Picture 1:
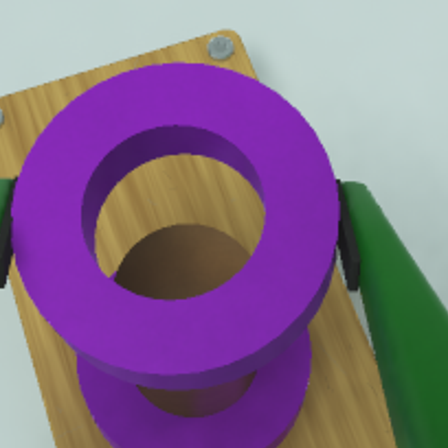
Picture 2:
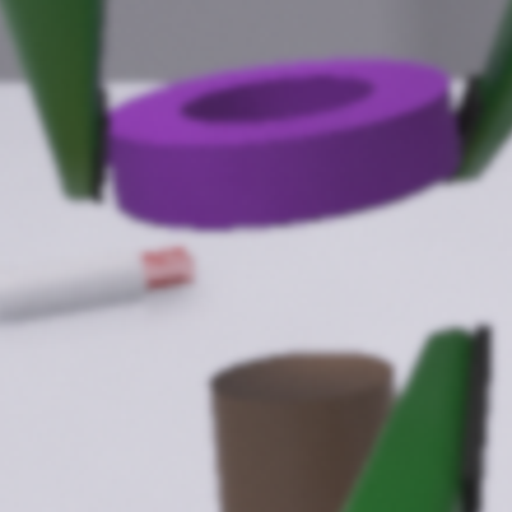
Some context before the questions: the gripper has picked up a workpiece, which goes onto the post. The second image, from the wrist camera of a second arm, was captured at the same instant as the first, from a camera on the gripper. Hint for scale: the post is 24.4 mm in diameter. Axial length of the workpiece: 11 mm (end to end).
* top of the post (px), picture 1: (187, 293)
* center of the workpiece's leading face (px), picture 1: (181, 234)
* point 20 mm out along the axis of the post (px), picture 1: (182, 248)
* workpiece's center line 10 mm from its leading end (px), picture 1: (173, 211)
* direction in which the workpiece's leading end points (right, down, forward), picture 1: [0.12, 0.39, 0.91]
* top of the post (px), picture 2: (302, 375)
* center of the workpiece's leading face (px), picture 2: (288, 180)
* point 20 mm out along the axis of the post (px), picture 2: (291, 225)
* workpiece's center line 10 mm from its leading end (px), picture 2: (278, 104)
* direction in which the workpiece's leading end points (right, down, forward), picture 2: [0.09, 0.95, 0.29]
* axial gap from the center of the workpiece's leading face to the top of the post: 2.59 cm
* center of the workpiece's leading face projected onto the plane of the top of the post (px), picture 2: (302, 375)
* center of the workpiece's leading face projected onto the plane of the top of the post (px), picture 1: (187, 294)

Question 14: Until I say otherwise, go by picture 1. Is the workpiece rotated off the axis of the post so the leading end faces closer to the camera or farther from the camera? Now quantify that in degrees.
farther, 3.3 degrees

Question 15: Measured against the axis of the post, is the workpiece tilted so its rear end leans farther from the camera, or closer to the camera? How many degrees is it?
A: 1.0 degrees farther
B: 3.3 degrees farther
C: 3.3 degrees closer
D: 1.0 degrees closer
C

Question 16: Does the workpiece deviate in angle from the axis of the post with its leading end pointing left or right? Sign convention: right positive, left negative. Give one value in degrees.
4.3

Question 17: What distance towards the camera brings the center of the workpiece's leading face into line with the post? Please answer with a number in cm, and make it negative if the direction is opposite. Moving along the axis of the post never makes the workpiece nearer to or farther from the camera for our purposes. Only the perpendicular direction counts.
-0.02
